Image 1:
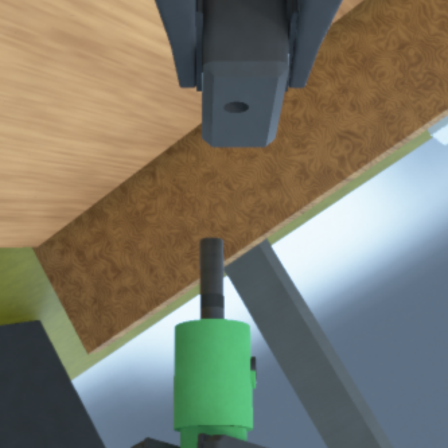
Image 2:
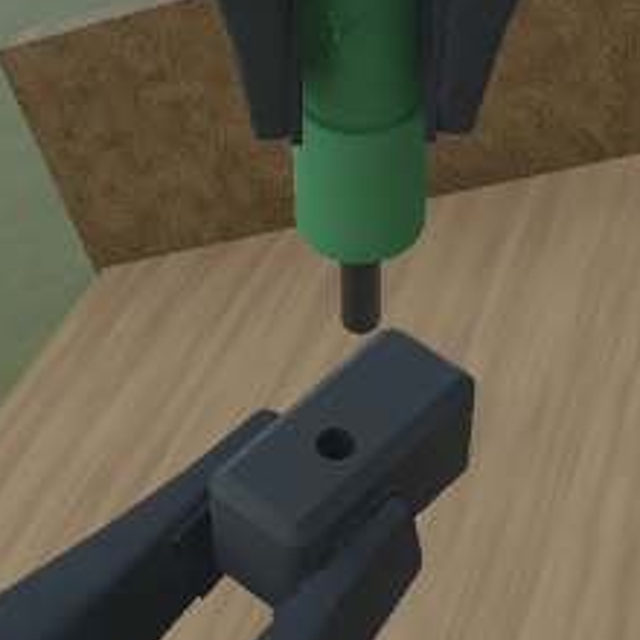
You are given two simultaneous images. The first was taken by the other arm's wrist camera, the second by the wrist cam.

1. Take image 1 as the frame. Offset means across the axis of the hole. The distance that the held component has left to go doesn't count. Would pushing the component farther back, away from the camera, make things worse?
No
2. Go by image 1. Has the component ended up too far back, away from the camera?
No
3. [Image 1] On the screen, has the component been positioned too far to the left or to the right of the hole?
It has been positioned too far to the left.
